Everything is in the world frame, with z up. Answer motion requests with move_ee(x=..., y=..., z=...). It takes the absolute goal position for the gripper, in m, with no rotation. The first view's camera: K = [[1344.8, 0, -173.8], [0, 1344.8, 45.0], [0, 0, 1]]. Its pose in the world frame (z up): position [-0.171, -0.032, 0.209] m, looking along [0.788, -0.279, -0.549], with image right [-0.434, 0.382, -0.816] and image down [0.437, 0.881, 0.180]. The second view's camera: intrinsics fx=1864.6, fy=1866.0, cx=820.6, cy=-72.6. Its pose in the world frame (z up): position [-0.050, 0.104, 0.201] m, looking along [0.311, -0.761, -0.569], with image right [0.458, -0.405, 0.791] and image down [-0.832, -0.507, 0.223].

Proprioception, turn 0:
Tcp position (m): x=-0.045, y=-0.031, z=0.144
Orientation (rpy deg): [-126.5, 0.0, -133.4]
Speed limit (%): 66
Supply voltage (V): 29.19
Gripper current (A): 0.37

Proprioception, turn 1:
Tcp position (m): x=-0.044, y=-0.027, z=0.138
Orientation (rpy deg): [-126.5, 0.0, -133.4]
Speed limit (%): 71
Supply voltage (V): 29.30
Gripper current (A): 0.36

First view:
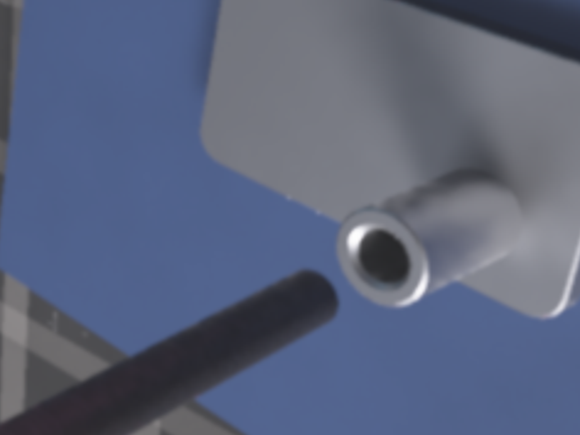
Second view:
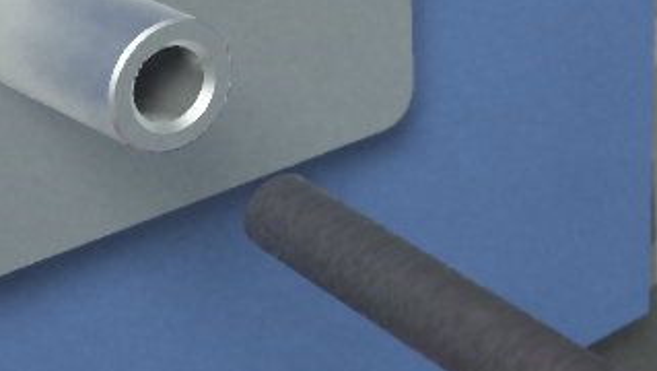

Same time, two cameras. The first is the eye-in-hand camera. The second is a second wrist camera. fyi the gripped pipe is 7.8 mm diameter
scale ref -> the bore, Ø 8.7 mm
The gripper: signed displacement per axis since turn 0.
x=0.001, y=0.004, z=-0.006
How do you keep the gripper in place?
move_ee(x=-0.044, y=-0.027, z=0.138)
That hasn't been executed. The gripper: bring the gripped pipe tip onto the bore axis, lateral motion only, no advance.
move_ee(x=-0.037, y=-0.028, z=0.138)
